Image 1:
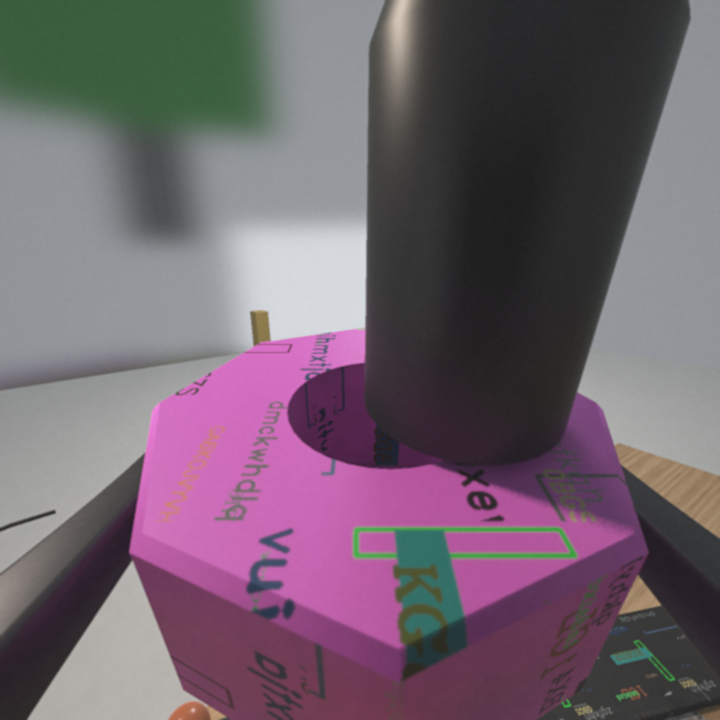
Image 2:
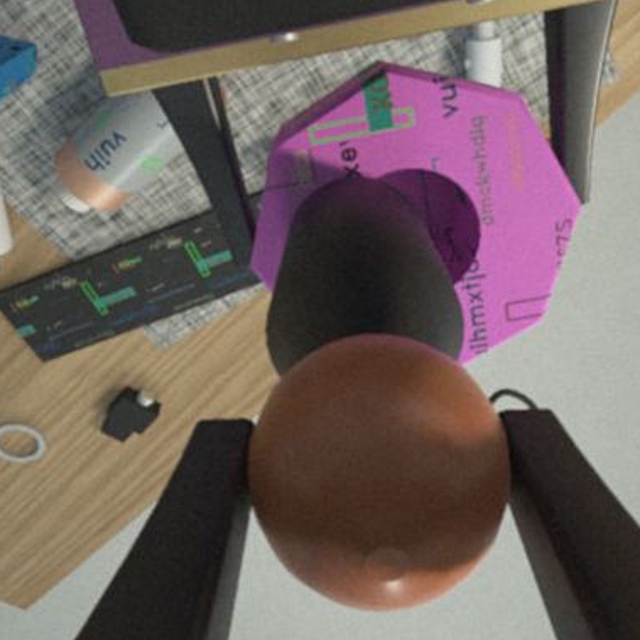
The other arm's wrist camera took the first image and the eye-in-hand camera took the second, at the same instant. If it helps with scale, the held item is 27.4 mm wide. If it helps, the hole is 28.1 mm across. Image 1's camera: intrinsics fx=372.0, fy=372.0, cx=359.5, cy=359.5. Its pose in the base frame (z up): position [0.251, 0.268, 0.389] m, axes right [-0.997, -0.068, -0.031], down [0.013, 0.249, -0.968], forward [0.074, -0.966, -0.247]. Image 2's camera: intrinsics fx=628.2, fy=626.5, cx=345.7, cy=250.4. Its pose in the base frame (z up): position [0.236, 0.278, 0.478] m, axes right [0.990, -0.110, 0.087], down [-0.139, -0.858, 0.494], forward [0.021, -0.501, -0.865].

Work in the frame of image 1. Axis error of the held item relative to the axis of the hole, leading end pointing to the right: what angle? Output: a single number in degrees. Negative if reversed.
0
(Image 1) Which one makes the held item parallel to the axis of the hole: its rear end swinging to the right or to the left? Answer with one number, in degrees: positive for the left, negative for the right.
0
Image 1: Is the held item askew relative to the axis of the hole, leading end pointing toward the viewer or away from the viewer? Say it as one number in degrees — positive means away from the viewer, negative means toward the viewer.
0
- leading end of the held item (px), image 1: [459, 402]
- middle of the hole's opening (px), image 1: [383, 403]
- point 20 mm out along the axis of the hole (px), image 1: [387, 265]
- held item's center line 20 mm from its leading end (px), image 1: [479, 261]
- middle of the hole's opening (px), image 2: [410, 237]
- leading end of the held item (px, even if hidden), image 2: [356, 244]
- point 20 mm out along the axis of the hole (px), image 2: [424, 273]
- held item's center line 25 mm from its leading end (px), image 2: [361, 292]
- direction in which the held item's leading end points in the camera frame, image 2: [-0.01, -0.32, 0.95]
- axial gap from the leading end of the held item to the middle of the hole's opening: 0.8 mm
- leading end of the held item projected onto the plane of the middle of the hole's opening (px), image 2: [356, 242]
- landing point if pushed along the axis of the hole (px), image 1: [458, 406]
